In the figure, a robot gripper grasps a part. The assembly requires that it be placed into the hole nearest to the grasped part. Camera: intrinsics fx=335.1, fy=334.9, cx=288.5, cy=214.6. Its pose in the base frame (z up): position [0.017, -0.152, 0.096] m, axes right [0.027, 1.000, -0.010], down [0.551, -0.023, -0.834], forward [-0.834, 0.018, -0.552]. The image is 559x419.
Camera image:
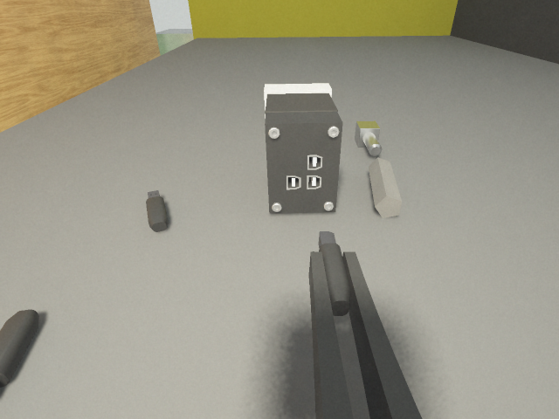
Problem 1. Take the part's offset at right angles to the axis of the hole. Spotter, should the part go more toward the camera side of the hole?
No
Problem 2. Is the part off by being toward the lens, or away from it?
Toward the lens, 2.9 mm.
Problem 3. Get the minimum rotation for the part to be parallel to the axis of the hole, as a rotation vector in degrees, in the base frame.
[0, 0, 0]
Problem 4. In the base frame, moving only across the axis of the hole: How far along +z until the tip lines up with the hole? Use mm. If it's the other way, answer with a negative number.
-2.9
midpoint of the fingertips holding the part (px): [330, 261]
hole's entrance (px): [314, 182]
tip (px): [326, 237]
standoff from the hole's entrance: 64.7 mm
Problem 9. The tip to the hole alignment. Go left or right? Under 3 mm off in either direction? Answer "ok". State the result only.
ok
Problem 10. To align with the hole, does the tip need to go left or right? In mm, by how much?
left, 0.7 mm
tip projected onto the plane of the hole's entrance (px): [314, 178]
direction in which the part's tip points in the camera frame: [-0.03, -0.55, 0.83]
